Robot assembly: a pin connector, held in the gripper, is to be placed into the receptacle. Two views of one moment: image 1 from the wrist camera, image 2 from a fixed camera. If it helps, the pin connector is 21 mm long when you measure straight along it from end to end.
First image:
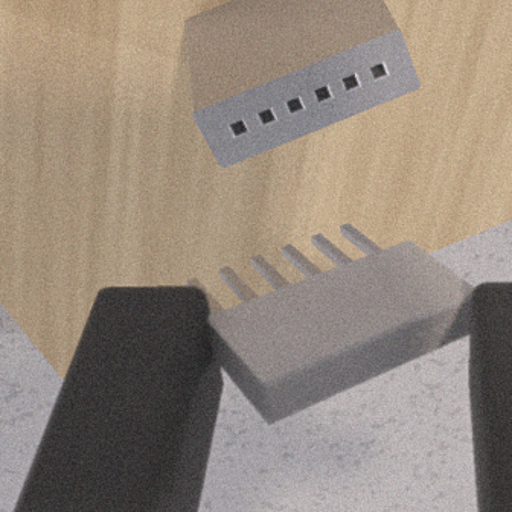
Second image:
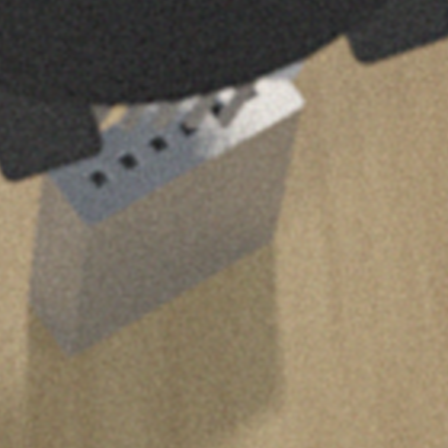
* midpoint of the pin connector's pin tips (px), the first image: (271, 254)
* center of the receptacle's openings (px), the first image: (308, 100)
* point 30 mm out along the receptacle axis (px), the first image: (354, 245)
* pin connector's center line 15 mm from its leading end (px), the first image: (343, 322)
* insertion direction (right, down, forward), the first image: [-0.24, -0.56, 0.79]
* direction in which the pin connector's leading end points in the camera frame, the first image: [-0.56, -0.41, 0.72]
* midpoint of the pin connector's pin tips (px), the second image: (141, 125)
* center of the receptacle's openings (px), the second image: (173, 134)
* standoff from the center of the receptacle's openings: 18.8 mm
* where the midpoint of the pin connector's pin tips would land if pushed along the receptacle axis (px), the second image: (127, 219)
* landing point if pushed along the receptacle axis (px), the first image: (254, 165)

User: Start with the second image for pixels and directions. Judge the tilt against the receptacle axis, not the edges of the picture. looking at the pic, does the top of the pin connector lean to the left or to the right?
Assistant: right

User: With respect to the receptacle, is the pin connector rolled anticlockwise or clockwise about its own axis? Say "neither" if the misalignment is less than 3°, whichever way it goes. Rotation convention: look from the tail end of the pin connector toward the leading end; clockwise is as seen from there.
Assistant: clockwise

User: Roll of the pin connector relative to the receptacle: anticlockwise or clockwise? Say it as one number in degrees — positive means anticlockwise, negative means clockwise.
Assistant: -17

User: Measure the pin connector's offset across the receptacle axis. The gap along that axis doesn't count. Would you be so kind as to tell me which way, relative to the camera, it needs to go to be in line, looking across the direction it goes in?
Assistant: Away from the camera

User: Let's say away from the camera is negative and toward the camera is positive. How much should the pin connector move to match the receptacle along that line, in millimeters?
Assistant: -10.0 mm

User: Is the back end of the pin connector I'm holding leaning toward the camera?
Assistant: No.

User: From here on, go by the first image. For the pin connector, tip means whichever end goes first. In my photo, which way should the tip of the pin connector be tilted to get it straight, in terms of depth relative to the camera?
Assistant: Toward the camera

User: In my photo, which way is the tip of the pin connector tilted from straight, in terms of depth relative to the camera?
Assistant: Away from the camera
